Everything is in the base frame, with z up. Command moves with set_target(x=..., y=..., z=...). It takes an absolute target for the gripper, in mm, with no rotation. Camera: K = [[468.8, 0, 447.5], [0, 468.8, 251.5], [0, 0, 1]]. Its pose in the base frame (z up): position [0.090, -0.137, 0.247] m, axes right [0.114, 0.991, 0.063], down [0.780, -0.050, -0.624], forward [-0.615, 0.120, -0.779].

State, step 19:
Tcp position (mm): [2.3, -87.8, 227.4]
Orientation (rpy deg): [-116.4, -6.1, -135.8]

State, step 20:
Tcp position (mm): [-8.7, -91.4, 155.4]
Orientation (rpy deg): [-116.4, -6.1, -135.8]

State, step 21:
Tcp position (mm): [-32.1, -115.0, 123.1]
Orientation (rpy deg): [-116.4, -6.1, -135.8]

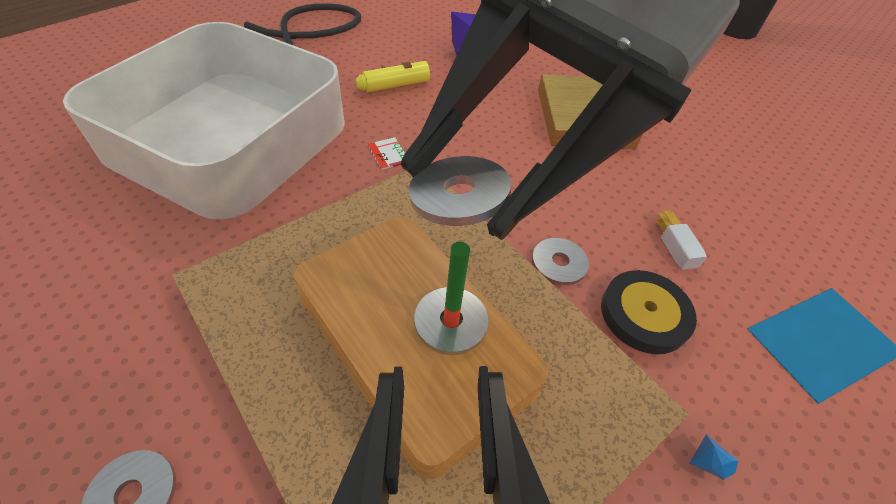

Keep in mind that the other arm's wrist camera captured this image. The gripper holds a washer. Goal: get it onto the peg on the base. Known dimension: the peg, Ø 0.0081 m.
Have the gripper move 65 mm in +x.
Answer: set_target(x=32.9, y=-115.0, z=123.1)
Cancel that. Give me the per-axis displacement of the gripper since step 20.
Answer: [-23.4, -23.6, -32.3]
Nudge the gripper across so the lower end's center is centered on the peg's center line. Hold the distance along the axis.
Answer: set_target(x=-28.3, y=-112.9, z=123.1)
